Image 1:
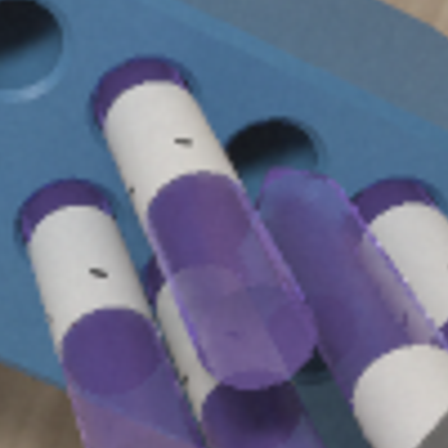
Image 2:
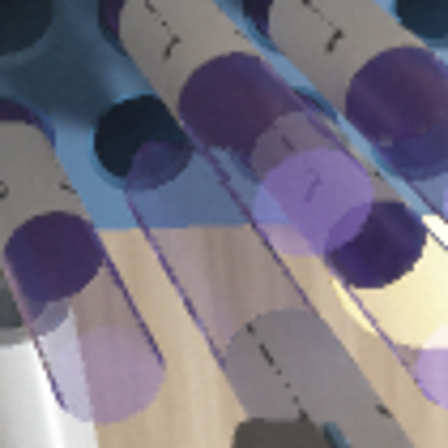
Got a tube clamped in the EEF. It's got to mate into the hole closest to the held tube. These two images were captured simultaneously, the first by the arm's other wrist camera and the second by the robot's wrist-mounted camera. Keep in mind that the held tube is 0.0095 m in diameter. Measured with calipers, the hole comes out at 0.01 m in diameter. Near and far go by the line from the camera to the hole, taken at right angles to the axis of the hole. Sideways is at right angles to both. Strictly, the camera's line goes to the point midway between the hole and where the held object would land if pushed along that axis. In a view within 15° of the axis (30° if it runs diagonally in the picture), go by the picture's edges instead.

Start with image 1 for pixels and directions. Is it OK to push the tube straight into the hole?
Yes. It's lined up and straight, so guide it straight in.
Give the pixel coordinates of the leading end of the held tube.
(276, 177)
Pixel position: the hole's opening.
(271, 169)
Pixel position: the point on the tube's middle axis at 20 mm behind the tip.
(335, 271)
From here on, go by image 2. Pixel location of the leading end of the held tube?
(148, 151)
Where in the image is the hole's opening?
(142, 141)
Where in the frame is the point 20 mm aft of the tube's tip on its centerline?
(205, 240)
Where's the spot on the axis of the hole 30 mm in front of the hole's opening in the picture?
(232, 279)
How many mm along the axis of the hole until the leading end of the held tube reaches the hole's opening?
2.2 mm
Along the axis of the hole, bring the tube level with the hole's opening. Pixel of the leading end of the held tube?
(142, 142)
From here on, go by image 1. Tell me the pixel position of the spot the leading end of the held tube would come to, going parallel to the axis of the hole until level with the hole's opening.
(271, 168)
